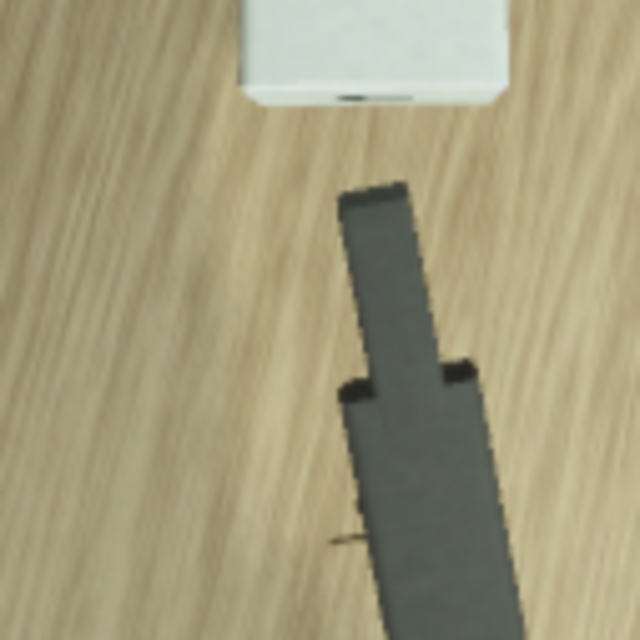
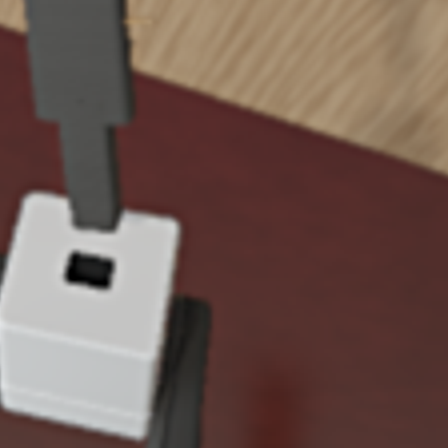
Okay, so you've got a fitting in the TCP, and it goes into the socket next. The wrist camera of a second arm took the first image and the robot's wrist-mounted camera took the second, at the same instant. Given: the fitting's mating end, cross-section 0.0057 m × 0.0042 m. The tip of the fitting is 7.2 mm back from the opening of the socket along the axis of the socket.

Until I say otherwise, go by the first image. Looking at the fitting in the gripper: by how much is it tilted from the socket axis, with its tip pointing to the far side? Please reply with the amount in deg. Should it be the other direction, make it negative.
-19
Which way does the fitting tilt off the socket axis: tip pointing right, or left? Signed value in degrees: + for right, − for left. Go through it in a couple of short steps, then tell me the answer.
Tip at (372, 195)
30 mm back along its center line: (441, 555)
If it were straight, that would be at (377, 618)
The difference has a component of 67.2 px right
At about 13.24 px/mm, that's 67.2 / 13.24 = 5.1 mm
Its tail end leans asin(5.1 / 30) = 10° that way, so its tip points left
Answer: -10
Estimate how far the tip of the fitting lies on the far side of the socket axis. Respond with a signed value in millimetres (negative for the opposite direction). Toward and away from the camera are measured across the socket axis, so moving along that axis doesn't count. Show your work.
The first image: tip at (372, 195), socket at (374, 97)
The second image: tip at (97, 220), socket at (89, 270)
Let g be the gap along the axis, d the offset away from the first image's camera, and s the offset to the right in the first image
s ≈ -0.3 mm
In the first image it looks 7.4 mm out along the axis: 1.0 g + 0.06 d = 7.4
In the second image it looks 5.5 mm out along the axis: 0.46 g + 0.87 d + 0.16 s = 5.5
Solving: g = 7.2 mm, d = 2.5 mm
Answer: 2.5
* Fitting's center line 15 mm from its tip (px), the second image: (86, 113)
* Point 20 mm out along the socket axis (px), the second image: (92, 180)
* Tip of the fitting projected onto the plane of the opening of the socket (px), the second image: (96, 251)
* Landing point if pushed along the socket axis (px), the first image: (371, 99)
